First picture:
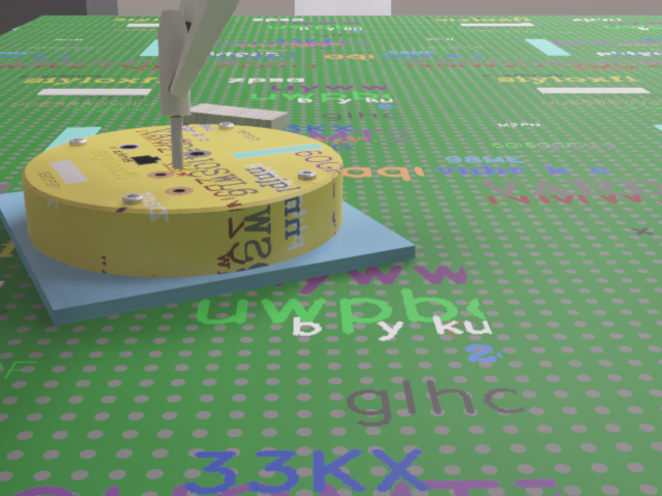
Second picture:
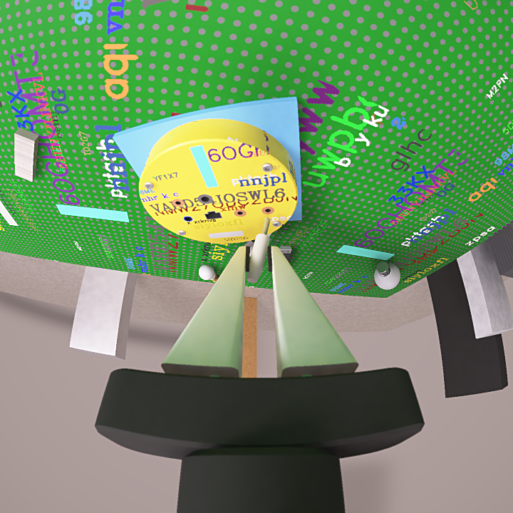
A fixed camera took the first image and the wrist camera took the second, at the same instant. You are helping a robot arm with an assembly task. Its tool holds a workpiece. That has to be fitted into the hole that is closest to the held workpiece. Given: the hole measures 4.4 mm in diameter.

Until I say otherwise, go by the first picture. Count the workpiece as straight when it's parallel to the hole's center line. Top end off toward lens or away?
away

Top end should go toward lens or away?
toward

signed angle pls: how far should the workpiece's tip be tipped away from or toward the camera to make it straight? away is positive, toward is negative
+13°
